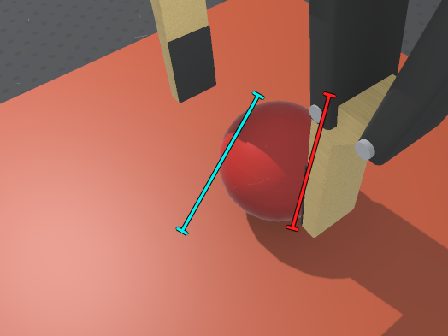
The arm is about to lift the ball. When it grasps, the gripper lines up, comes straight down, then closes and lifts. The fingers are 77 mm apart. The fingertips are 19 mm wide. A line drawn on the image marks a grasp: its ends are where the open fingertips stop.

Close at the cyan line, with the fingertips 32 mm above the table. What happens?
It slips out of the fingers as they lift.
